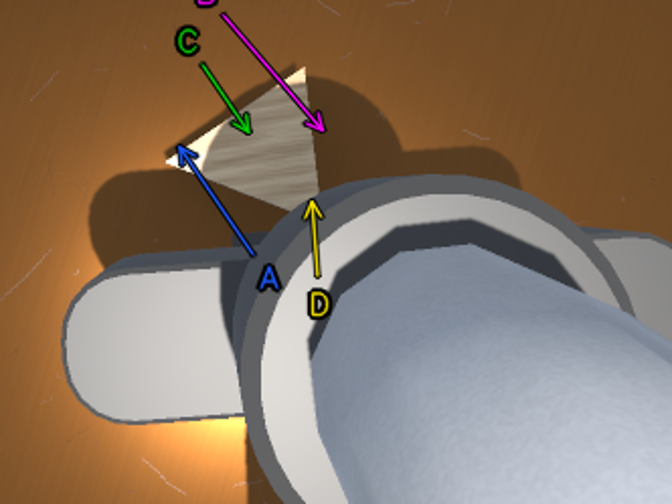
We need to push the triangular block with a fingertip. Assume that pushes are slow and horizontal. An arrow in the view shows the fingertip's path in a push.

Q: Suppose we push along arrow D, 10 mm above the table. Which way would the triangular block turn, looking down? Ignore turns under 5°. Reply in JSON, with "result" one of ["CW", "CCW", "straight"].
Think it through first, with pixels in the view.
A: The push goes from [317, 276] to [312, 201].
In the view, it goes mostly up.
The center of mass is at [261, 152].
The push's line passes right of the center of mass.
Pushing up, right of the center of mass, turns it counterclockwise.
Answer: {"result": "CCW"}
